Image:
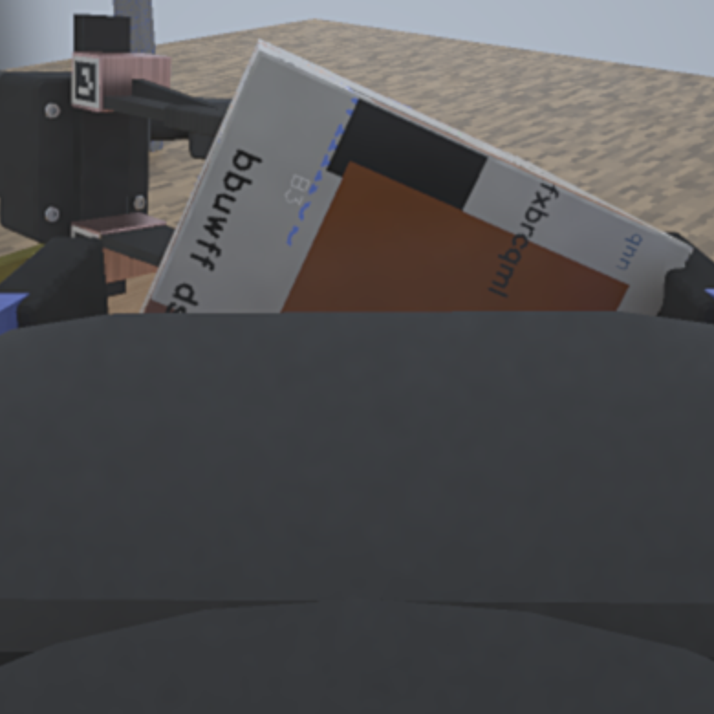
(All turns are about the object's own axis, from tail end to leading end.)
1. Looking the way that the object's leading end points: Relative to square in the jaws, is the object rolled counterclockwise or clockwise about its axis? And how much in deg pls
clockwise, 26 degrees

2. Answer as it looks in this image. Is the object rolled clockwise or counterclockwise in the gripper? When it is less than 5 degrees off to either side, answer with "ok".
clockwise

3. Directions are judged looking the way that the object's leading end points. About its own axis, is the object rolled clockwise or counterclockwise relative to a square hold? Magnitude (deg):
clockwise, 26 degrees
